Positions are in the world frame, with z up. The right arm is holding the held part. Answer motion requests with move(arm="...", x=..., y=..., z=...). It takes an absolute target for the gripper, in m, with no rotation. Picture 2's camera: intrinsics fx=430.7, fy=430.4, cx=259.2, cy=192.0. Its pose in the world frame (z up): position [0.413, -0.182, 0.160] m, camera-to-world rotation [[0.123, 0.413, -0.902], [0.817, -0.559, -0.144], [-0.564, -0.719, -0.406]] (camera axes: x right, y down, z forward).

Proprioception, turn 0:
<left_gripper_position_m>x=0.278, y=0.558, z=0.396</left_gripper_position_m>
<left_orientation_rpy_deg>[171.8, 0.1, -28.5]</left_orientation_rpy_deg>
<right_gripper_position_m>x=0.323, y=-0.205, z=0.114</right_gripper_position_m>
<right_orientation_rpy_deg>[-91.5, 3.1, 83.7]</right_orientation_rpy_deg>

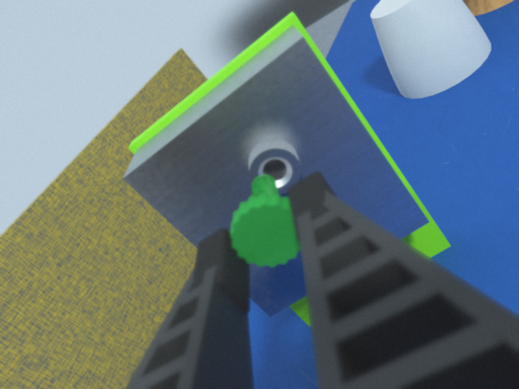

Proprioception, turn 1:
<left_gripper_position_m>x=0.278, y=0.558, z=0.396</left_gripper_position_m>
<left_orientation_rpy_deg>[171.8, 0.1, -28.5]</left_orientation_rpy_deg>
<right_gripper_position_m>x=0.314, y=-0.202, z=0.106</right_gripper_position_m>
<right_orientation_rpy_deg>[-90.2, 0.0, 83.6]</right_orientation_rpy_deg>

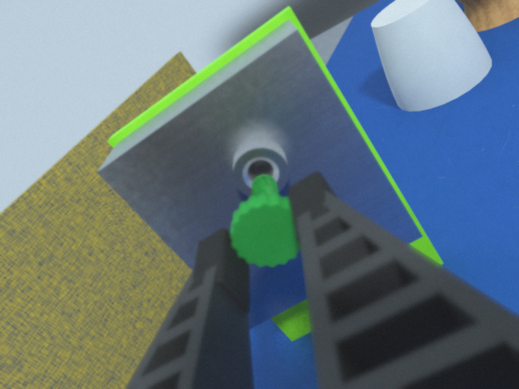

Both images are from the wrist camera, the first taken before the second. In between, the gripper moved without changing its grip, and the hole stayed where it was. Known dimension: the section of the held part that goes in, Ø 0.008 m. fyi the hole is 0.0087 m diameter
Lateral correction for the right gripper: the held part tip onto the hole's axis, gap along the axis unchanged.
move(arm="right", x=0.314, y=-0.203, z=0.106)

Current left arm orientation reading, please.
[171.8, 0.1, -28.5]

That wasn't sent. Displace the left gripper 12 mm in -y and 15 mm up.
move(arm="left", x=0.278, y=0.546, z=0.411)
